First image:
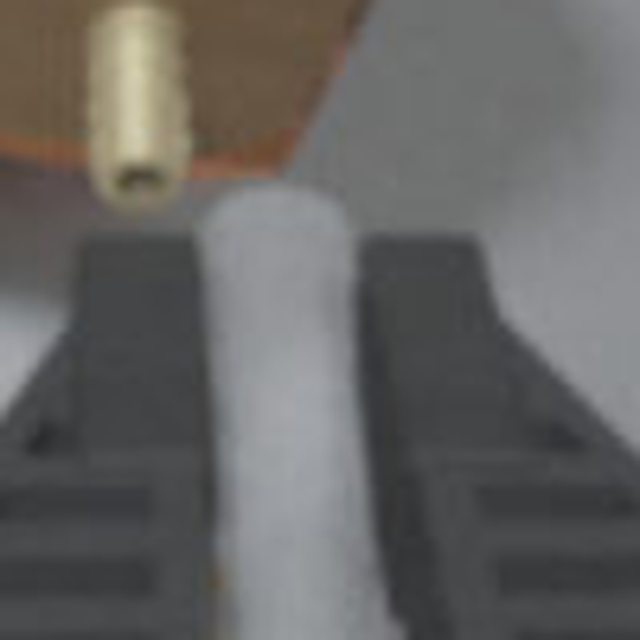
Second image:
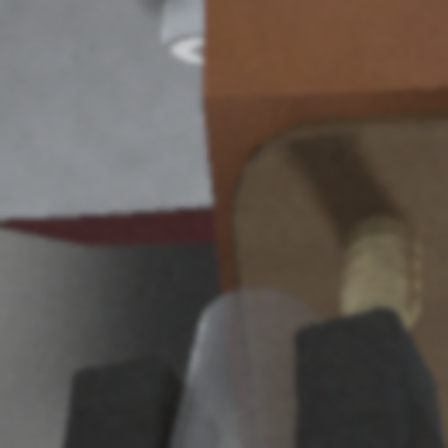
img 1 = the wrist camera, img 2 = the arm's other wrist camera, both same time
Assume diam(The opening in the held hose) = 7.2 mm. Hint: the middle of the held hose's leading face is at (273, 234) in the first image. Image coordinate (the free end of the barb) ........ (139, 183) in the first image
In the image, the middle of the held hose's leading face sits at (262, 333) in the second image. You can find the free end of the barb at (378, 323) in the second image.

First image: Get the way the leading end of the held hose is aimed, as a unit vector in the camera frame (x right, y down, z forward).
[0.01, -0.79, 0.61]
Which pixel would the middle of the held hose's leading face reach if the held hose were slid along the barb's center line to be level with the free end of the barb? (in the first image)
(271, 212)
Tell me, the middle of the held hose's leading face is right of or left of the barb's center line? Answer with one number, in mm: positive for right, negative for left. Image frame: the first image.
9
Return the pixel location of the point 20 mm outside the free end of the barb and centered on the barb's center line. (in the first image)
(144, 442)
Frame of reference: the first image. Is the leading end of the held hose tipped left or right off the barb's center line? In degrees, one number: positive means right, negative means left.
0.3
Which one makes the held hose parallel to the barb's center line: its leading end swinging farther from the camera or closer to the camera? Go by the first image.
closer
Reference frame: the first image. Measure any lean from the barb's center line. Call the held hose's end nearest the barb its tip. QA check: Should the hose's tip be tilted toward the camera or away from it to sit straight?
The tip should be tilted 3.3° toward the camera.
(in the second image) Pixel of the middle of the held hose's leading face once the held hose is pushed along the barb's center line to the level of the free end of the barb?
(264, 320)
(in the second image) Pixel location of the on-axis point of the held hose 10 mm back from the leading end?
(249, 410)
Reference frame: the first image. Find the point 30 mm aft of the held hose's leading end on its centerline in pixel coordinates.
(294, 628)
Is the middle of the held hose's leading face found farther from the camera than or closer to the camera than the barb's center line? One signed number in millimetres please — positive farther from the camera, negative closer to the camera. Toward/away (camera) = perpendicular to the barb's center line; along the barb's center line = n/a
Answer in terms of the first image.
4
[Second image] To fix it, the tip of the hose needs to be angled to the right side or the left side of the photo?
It needs to be angled to the right side.
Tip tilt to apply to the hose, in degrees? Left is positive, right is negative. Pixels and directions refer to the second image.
-1.9°
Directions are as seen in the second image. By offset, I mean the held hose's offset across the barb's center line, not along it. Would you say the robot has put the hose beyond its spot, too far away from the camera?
Yes
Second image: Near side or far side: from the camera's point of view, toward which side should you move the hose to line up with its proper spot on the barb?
Near side
